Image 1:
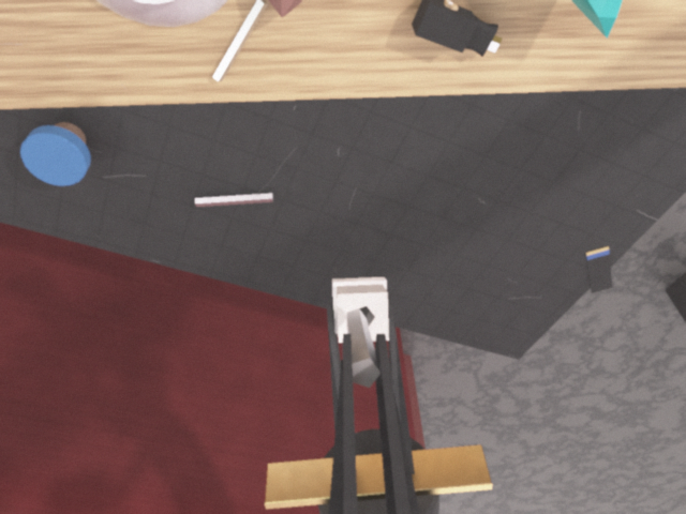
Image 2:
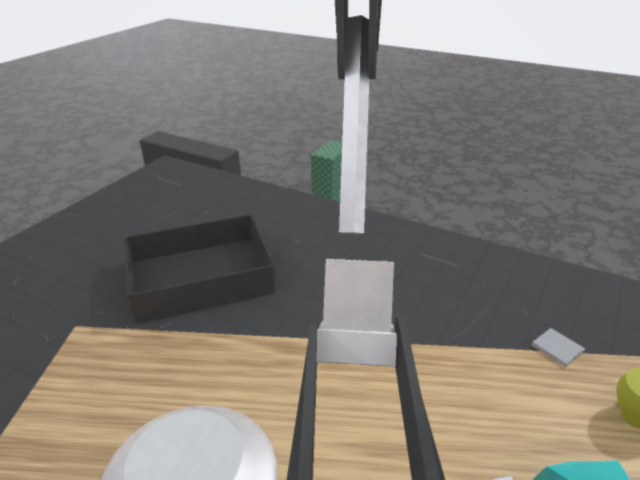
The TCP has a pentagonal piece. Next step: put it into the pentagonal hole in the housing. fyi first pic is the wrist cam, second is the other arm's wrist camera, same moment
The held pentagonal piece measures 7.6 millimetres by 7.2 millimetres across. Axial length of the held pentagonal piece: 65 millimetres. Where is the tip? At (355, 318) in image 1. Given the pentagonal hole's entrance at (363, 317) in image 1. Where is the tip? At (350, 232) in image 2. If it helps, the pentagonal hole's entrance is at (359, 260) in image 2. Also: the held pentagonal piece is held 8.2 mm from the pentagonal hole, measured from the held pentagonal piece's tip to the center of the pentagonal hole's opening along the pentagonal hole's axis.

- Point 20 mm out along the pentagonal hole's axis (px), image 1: (366, 330)
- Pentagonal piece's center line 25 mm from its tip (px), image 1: (358, 335)
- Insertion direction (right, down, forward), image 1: [-0.03, -0.12, 0.99]
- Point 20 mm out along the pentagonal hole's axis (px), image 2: (362, 193)
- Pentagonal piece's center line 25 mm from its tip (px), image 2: (353, 149)
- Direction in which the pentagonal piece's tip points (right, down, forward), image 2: [-0.04, 1.00, -0.04]
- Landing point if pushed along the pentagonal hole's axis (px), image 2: (349, 260)
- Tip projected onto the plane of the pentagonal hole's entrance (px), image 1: (354, 313)
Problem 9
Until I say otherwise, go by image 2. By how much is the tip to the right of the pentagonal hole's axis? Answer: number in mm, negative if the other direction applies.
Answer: -3.2
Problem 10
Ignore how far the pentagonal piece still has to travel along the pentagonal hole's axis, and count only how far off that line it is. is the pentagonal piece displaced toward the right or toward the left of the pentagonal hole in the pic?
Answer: toward the left
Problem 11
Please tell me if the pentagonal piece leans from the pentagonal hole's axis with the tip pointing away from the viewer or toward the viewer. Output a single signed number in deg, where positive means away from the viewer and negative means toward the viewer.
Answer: -1
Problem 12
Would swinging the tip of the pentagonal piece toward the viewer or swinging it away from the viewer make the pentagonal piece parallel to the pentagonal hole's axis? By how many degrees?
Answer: 1 deg away
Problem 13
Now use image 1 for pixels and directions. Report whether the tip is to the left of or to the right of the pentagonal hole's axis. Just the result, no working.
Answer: Left
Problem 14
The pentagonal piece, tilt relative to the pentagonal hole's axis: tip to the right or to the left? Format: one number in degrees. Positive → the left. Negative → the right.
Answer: -1
